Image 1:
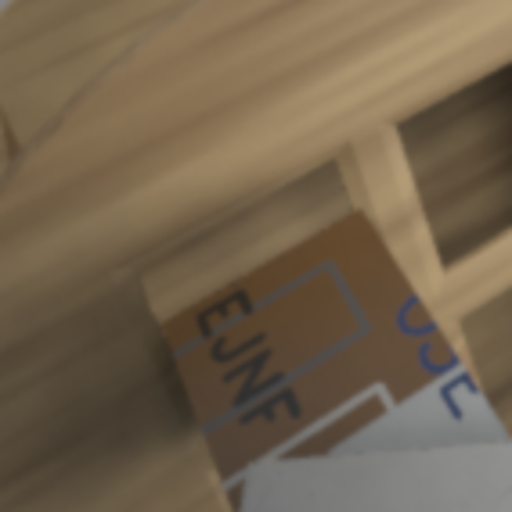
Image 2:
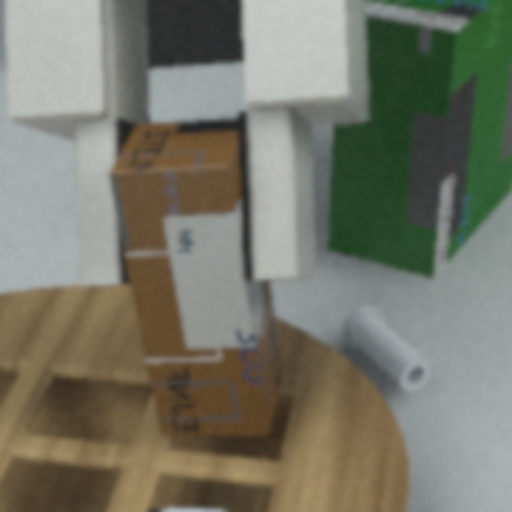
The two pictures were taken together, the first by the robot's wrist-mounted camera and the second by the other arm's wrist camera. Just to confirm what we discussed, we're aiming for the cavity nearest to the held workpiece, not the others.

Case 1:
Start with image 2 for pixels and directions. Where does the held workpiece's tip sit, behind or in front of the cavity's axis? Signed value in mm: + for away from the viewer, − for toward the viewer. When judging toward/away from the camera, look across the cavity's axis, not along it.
0
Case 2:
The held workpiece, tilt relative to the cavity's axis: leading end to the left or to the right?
right
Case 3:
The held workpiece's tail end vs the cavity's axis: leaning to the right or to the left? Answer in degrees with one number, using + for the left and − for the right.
8
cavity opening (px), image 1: (272, 295)
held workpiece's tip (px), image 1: (289, 327)
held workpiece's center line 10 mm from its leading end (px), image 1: (328, 404)
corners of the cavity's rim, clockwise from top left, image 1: (134, 273), (338, 161), (392, 313), (206, 427)
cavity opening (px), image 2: (233, 418)
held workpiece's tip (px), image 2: (223, 405)
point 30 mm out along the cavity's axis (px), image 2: (234, 293)
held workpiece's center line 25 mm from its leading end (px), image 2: (206, 300)
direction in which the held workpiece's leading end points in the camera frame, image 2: [0.14, 0.87, 0.46]
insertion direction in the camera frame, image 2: [-0.01, 0.88, 0.48]
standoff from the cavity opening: 3 mm
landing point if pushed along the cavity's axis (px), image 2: (223, 418)
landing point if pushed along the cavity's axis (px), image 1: (279, 306)
